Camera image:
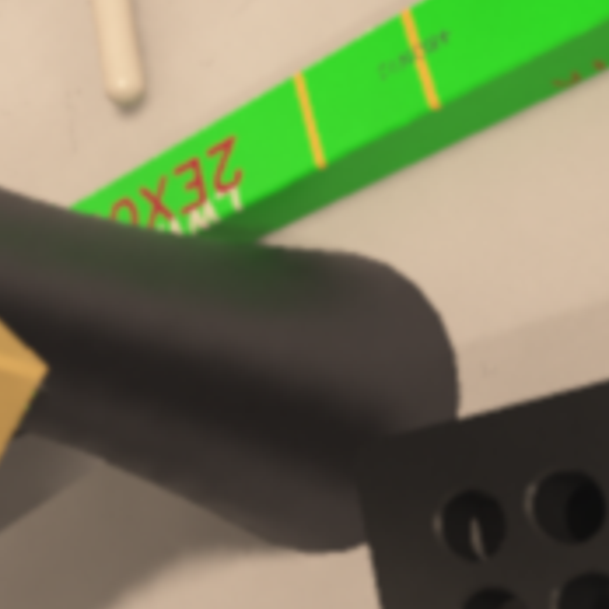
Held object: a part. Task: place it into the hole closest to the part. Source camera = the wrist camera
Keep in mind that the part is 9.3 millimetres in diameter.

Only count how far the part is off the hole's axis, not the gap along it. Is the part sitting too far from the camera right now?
No

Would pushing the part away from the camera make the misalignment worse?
No

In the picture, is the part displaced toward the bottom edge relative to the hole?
No

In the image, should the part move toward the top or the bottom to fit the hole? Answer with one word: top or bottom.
bottom

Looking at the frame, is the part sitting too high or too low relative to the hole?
Too high
